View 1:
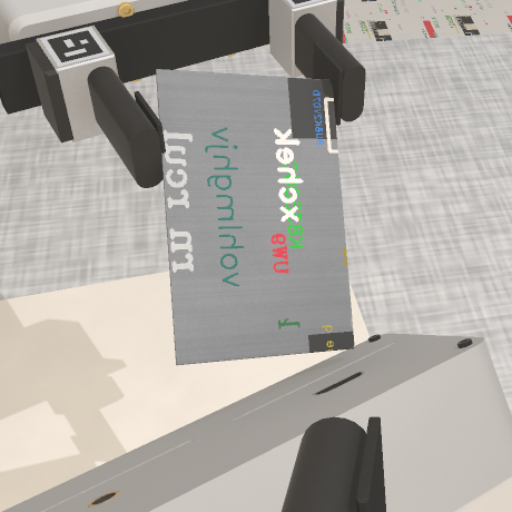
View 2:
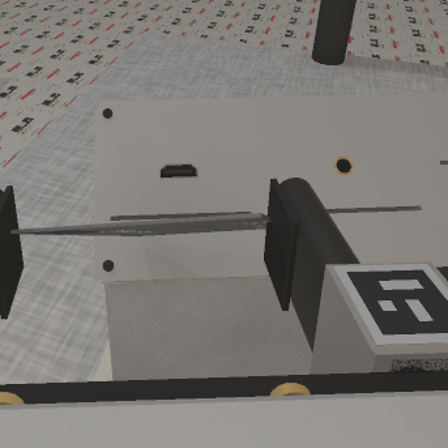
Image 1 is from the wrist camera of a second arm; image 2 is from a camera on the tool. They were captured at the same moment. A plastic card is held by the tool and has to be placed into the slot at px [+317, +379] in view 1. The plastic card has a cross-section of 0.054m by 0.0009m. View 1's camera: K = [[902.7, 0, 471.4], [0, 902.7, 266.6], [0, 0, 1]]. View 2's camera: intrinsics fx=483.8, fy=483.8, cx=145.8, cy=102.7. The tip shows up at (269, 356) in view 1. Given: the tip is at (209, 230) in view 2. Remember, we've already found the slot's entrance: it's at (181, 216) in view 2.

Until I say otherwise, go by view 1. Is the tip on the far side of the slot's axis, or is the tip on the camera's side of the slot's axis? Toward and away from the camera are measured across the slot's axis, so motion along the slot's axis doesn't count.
far side

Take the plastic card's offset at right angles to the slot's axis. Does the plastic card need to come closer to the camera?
Yes.

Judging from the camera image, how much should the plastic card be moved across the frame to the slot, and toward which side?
10.5 mm toward the right

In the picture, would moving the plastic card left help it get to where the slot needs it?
No

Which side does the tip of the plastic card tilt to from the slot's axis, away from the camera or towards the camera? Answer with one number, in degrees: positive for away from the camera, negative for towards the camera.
-9.5

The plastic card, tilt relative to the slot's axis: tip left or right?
left

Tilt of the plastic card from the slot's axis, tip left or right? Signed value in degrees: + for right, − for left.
-16.8

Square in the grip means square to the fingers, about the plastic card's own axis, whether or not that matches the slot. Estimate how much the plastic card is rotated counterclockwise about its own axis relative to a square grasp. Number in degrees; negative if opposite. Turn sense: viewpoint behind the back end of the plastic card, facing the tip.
1.3

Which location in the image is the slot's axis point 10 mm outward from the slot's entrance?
(305, 348)

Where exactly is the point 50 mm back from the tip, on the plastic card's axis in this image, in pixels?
(257, 191)

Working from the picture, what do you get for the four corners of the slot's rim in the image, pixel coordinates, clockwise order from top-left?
(233, 419), (392, 343), (394, 343), (235, 419)

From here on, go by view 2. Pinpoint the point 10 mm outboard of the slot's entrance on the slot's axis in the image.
(183, 212)

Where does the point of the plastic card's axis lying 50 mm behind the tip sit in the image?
(172, 228)

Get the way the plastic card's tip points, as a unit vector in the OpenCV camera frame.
[0.32, 0.26, 0.91]

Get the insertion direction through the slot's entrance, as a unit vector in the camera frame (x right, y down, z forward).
[0.00, 0.35, 0.94]

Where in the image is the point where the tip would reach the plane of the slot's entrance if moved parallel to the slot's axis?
(205, 234)

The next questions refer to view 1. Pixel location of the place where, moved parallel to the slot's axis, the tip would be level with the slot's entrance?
(283, 390)
